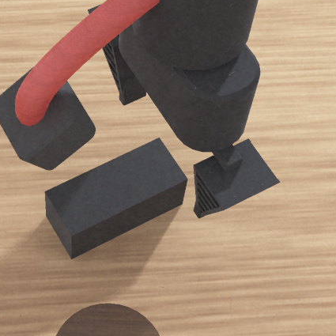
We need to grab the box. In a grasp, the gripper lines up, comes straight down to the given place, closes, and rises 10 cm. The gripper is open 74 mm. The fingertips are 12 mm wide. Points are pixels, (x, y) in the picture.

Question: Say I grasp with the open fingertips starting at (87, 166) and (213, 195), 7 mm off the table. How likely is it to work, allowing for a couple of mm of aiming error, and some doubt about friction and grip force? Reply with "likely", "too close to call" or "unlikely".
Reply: too close to call
